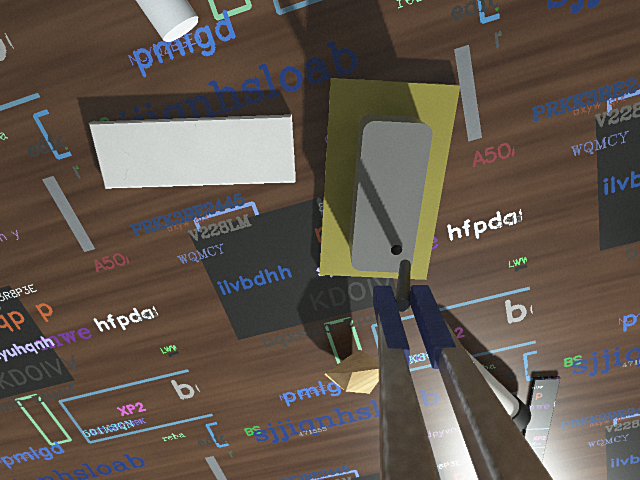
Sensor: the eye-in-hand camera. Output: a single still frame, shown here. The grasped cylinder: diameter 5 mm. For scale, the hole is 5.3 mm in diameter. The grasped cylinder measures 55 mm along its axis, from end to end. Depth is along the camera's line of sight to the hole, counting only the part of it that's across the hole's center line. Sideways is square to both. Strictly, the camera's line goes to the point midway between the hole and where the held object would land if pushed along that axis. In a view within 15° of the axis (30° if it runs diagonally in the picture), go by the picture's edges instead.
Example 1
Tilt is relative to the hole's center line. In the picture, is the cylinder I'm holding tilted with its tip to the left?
No
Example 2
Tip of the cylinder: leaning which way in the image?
Right
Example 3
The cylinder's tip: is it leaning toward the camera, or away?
away
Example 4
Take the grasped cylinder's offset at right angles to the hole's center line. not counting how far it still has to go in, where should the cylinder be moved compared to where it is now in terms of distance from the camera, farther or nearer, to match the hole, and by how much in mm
nearer, 6.9 mm
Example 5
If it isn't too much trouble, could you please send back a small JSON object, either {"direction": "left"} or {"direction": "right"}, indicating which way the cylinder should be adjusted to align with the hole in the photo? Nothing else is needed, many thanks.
{"direction": "left"}
